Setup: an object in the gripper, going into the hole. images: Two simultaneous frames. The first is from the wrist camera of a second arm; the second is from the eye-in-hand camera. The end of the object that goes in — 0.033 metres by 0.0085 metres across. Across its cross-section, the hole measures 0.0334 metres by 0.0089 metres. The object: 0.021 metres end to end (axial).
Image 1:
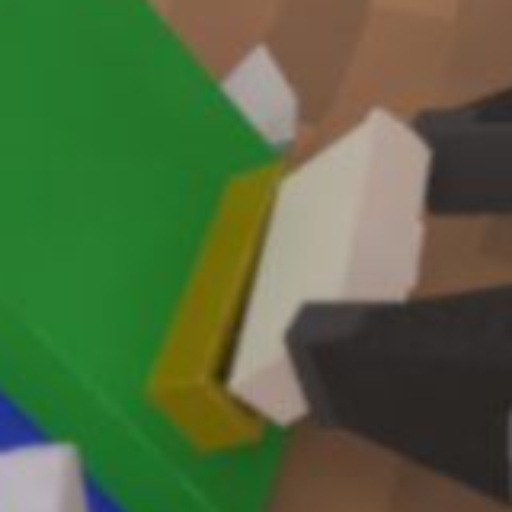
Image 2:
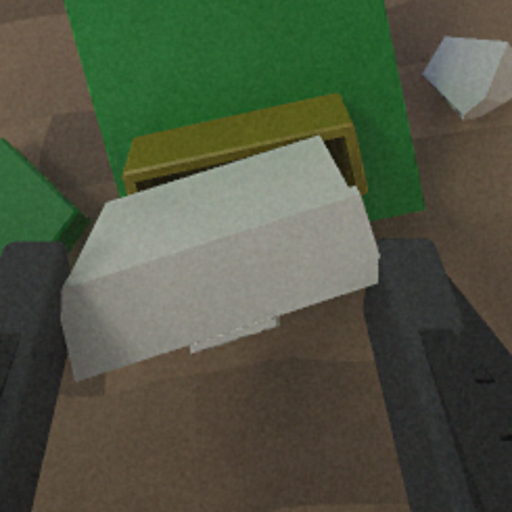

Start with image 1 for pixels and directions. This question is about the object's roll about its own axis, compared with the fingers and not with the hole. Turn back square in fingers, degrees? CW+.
+16°
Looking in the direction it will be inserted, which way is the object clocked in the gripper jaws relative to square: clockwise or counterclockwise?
Counterclockwise
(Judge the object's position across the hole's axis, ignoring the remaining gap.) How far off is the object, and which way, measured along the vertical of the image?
0.8 mm toward the bottom
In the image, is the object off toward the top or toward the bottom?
Bottom
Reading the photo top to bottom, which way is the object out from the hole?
Toward the bottom
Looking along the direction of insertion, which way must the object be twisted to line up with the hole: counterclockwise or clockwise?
clockwise
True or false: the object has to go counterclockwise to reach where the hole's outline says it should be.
False.
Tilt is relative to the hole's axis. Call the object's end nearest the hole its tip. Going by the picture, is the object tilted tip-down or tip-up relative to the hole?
tip-down
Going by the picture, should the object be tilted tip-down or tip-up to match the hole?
tip-up
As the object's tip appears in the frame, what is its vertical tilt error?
Tip tilted down
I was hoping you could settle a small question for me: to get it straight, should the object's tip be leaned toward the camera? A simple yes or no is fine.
Yes
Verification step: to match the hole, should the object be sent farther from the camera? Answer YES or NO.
YES
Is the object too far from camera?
No
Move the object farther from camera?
Yes
